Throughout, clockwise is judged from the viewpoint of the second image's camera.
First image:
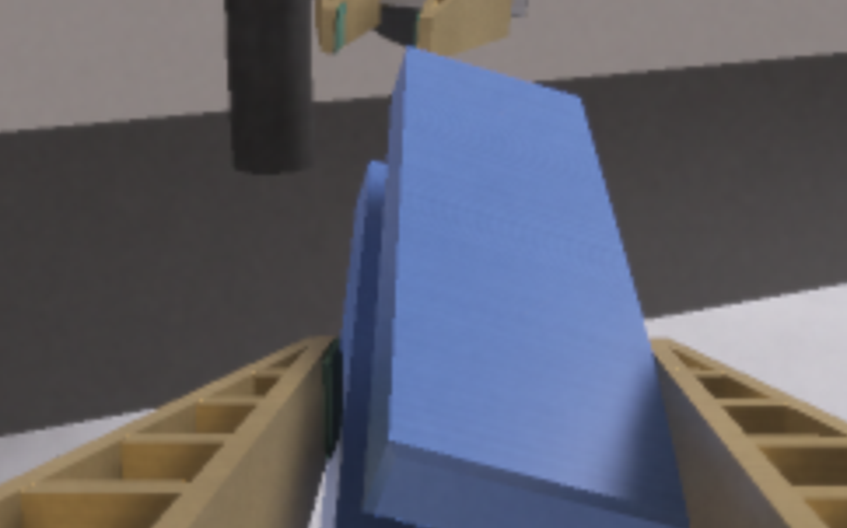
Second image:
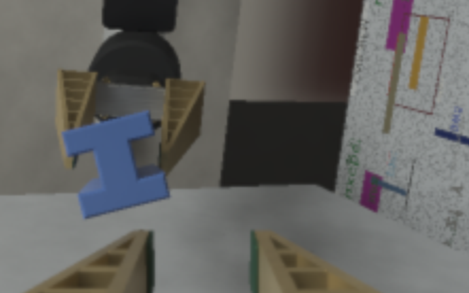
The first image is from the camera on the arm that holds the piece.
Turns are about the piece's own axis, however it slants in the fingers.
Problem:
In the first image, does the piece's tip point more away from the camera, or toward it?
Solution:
away
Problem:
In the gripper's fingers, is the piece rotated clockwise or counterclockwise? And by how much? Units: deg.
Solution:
counterclockwise, 18.9 degrees
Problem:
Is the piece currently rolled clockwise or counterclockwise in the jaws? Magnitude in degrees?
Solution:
counterclockwise, 18.9 degrees
